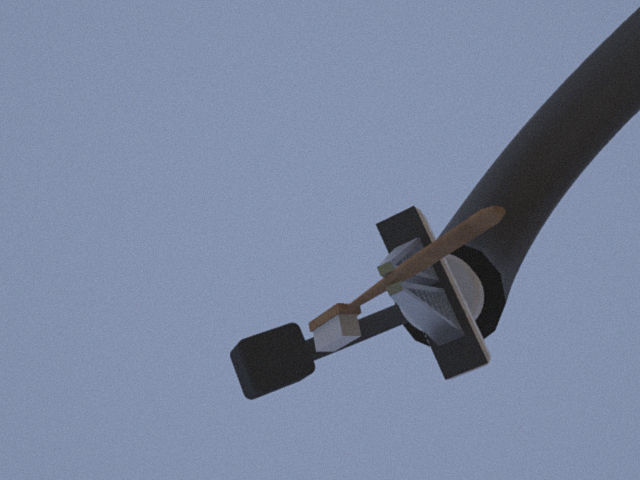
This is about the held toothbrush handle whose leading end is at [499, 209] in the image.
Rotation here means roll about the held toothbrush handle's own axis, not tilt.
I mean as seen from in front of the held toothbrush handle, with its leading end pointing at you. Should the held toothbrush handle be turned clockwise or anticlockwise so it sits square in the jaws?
anticlockwise

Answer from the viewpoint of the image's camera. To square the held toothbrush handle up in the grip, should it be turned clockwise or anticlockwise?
anticlockwise
